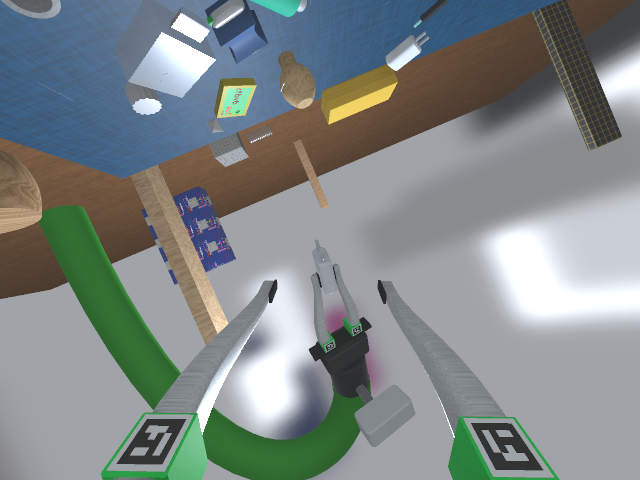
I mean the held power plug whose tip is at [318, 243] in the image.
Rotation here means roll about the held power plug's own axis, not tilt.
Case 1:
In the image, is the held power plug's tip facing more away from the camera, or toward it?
toward

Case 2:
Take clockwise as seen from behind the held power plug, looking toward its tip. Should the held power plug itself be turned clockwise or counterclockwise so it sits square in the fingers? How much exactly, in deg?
clockwise, 14°

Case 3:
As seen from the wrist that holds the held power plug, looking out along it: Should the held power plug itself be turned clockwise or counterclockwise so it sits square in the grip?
clockwise
